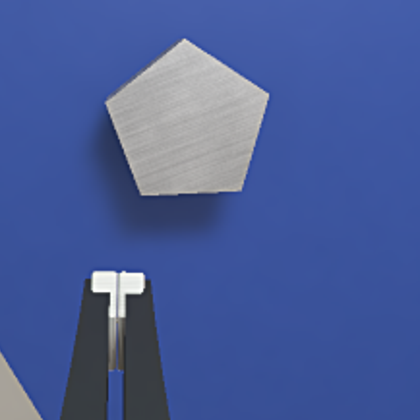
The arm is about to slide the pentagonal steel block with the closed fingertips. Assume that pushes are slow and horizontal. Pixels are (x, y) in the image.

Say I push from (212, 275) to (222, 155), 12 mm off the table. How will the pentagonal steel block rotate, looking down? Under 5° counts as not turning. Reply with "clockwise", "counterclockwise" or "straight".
counterclockwise
